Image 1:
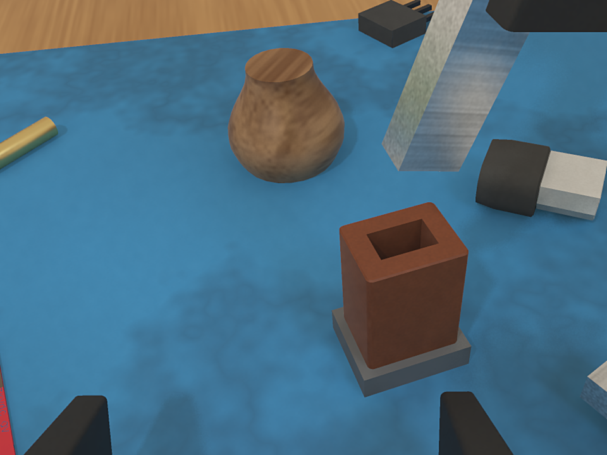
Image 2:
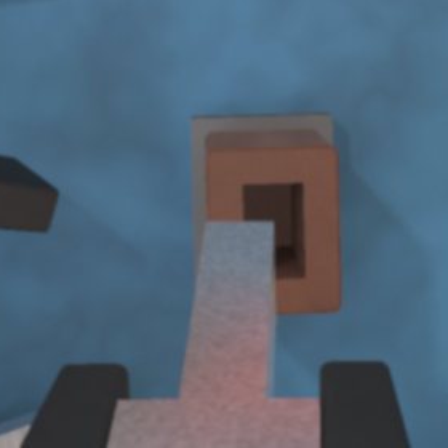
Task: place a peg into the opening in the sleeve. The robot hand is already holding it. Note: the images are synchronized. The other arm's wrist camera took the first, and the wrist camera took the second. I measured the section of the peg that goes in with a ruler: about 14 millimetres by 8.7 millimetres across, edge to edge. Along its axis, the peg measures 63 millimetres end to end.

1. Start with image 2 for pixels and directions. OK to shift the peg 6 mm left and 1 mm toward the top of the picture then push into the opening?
No. That move goes the wrong way. Swing the peg's tail end 4.1° right and 18.0° toward the top of the picture, pivoting on its tip. Move the peg 6 mm right and 1 mm toward the top of the picture. Then guide it straight in.
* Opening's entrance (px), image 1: [402, 238]
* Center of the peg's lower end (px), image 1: [420, 157]
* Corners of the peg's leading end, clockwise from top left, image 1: [381, 143], [440, 145], [458, 171], [398, 171]
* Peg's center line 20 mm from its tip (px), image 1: [459, 70]
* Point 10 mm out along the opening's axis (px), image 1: [403, 207]
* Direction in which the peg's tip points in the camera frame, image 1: [-0.24, 0.72, 0.65]
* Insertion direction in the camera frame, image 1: [0.08, 0.73, 0.68]
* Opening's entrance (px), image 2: [274, 231]
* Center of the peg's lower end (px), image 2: [241, 270]
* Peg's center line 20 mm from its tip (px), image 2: [233, 353]
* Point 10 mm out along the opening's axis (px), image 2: [277, 242]
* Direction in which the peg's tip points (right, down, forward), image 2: [0.01, -0.30, 0.95]
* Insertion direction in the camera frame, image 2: [-0.06, 0.01, 1.00]
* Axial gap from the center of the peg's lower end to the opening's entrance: 28 mm
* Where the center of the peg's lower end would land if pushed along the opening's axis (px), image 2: [235, 237]
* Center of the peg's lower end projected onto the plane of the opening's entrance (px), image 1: [414, 254]

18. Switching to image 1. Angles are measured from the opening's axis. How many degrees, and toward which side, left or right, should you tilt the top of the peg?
18.2 degrees, left

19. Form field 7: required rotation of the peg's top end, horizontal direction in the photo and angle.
Left, 18.2°
